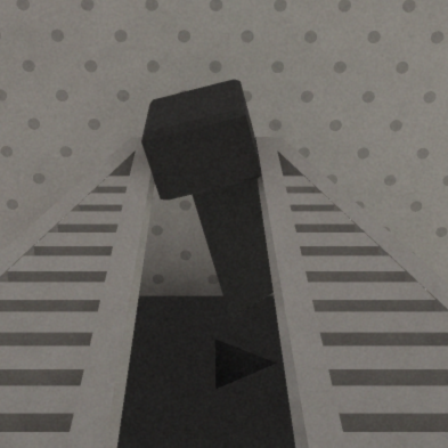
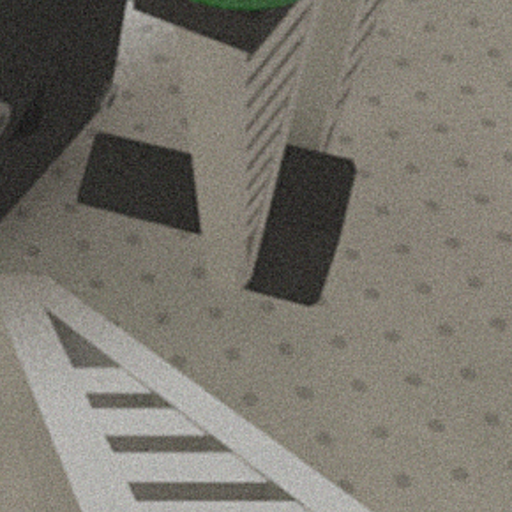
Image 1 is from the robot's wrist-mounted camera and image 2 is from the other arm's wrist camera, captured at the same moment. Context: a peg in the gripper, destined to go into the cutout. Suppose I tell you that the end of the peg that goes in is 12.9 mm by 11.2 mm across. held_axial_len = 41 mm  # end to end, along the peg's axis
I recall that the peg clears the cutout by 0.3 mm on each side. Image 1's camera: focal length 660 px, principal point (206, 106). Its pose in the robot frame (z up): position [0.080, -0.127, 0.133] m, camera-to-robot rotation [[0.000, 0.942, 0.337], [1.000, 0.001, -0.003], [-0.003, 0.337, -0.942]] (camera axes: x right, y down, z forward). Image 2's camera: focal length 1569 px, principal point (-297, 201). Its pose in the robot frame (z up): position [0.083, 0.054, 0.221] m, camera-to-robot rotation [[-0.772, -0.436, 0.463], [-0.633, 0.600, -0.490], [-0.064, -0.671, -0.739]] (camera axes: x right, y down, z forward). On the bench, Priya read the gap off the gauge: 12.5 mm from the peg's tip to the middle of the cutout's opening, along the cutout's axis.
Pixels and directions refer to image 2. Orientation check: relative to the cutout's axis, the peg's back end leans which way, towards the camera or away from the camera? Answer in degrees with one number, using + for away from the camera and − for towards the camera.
9
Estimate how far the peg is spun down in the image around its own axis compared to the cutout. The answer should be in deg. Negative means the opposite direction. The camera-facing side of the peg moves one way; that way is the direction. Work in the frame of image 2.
0
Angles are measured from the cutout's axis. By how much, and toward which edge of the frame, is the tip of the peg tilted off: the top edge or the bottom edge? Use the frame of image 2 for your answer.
12° toward the bottom edge
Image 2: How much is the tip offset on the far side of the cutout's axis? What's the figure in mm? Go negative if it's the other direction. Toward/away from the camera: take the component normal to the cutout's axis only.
1.5
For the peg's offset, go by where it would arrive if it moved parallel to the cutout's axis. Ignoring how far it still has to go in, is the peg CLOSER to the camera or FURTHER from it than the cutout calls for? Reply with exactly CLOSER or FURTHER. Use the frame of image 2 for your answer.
FURTHER
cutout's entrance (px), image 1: (236, 362)
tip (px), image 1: (248, 295)
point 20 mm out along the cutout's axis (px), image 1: (237, 274)
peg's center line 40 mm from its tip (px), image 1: (193, 107)
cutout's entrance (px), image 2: (31, 115)
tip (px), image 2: (86, 172)
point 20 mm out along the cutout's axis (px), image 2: (137, 165)
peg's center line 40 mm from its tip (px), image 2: (334, 234)
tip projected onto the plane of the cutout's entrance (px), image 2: (21, 141)
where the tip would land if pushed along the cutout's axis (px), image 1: (247, 348)
